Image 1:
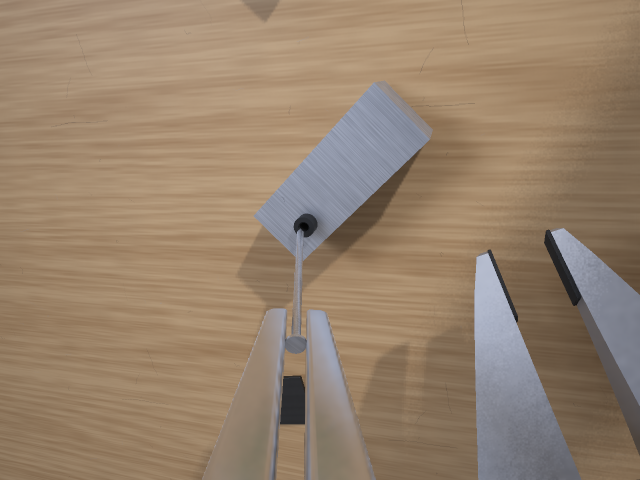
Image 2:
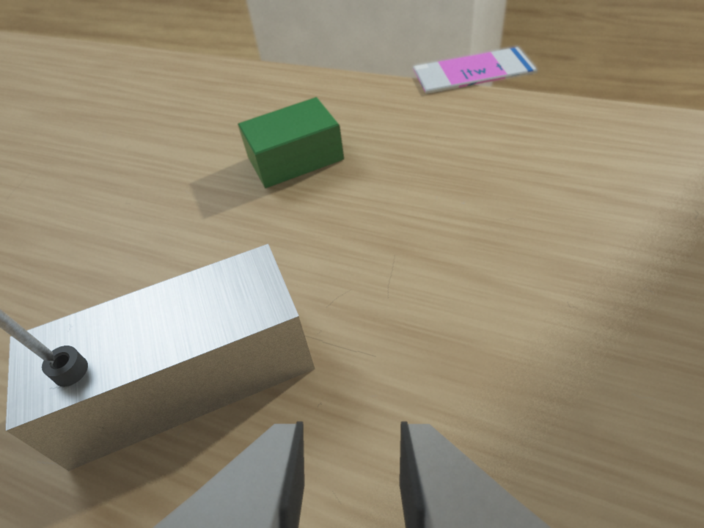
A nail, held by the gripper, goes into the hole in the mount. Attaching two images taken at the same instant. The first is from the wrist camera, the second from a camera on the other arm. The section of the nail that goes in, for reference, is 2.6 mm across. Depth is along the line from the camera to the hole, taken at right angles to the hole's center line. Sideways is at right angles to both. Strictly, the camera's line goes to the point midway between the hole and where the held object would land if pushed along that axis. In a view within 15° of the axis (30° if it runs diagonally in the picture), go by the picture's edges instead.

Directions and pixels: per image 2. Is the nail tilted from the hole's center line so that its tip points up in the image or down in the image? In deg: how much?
2° up
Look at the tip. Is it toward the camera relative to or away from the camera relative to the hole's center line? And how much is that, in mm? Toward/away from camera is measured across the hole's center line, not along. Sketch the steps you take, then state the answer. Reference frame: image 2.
Image 2: tip at (53, 360), hole at (59, 360)
Image 1: tip at (300, 228), hole at (303, 227)
Let g be the gap along the axis, d the offset away from image 2's camera, and s the offset downward in image 2
s ≈ 0.9 mm
In image 2 it looks 1.0 mm out along the axis: 0.71 g + 0.71 d = 1.0
In image 1 it looks -0.6 mm across the axis (right is positive): -0.88 d + 0.48 s = -0.6
Solving: g = 0.2 mm, d = 1.2 mm
Answer: 1.2 mm away
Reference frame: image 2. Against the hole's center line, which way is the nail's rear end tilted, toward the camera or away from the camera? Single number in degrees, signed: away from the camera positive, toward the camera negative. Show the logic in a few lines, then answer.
Tip at (53, 360)
20 mm back along its center line: (16, 331)
If it were straight, that would be at (3, 313)
The difference has a component of 18.8 px toward the camera
At about 3.18 px/mm, that's 18.8 / 3.18 = 5.9 mm
Its rear end leans asin(5.9 / 20) = 17° that way, so its tip points away from the camera
Answer: -17
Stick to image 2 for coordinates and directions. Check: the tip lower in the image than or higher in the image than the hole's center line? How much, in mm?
0.9 mm lower
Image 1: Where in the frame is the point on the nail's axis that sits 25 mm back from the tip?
(299, 258)
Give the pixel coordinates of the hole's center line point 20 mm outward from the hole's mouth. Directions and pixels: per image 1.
(287, 244)
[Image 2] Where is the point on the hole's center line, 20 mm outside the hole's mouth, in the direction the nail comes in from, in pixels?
(10, 313)
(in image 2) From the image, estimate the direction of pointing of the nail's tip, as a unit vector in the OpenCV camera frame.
[-0.12, 0.47, 0.87]
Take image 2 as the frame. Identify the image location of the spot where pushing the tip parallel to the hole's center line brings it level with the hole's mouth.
(53, 360)
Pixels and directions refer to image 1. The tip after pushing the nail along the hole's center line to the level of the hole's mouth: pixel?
(300, 228)
